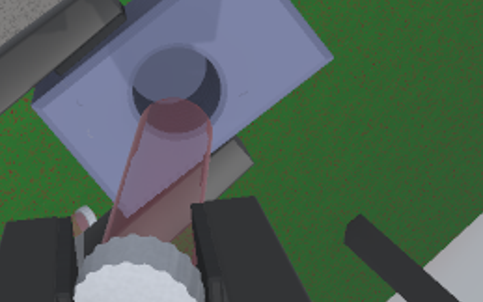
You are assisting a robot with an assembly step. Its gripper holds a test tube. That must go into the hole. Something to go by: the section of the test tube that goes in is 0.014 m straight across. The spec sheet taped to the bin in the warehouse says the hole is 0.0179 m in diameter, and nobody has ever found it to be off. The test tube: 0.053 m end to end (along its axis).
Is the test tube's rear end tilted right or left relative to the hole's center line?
Left
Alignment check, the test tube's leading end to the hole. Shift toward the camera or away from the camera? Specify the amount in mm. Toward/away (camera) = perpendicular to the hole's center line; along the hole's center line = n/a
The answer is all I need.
Toward, 3.5 mm
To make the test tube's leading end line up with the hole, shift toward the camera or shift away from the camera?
Toward
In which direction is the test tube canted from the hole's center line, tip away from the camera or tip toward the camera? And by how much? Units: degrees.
Toward, 6 degrees
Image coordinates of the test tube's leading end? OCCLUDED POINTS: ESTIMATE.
(175, 129)
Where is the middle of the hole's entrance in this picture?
(177, 92)
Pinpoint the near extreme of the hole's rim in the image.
(162, 51)
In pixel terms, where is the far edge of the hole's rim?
(191, 132)
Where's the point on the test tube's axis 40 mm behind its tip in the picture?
(147, 259)
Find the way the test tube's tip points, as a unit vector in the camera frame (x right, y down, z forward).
[0.17, -0.34, 0.92]
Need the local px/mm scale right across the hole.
5.0
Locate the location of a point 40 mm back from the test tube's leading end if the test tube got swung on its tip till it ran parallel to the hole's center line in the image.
(203, 215)
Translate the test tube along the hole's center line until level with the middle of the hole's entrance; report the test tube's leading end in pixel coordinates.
(170, 112)
